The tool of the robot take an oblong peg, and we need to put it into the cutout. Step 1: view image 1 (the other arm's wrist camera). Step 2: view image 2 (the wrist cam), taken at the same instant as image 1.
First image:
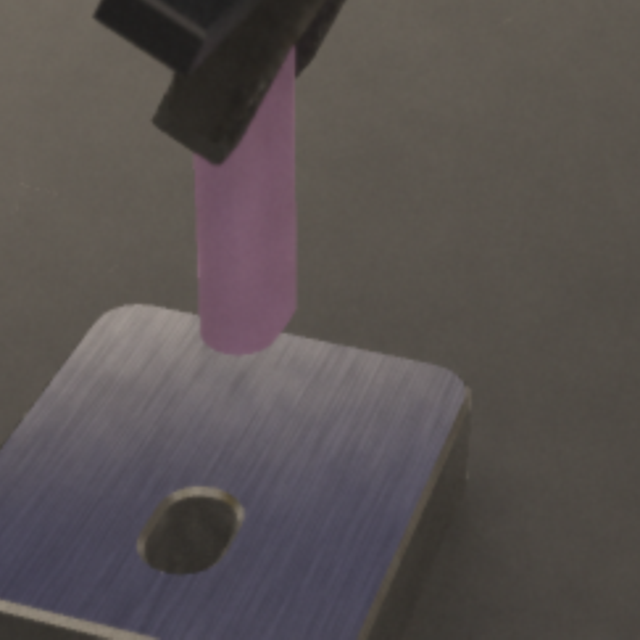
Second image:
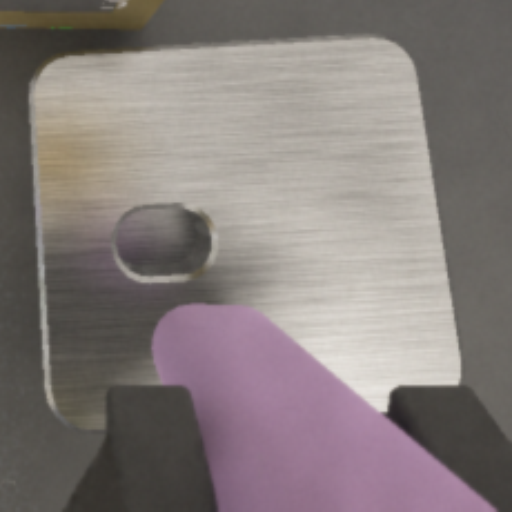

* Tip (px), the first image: (248, 317)
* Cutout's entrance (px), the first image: (191, 529)
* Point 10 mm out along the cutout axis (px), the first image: (189, 477)
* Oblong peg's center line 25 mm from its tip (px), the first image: (245, 170)
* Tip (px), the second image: (216, 348)
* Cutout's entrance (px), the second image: (164, 242)
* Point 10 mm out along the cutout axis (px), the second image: (173, 248)
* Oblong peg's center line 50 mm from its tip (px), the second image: (331, 505)
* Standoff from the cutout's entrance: 41.3 mm
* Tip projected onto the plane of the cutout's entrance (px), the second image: (170, 296)
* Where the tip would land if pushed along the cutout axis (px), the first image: (249, 542)

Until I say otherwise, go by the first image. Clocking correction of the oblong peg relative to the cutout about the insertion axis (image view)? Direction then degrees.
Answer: CCW 3 deg

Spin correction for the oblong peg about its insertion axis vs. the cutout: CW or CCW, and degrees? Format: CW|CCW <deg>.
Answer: CCW 3

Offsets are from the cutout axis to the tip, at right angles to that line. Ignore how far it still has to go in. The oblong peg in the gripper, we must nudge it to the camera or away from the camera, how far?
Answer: Away from the camera, 3.4 mm.

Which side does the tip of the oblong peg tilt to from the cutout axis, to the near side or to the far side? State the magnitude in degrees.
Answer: Far side, 2°

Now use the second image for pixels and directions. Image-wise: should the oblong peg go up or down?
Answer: Up

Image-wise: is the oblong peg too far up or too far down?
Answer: Too far down
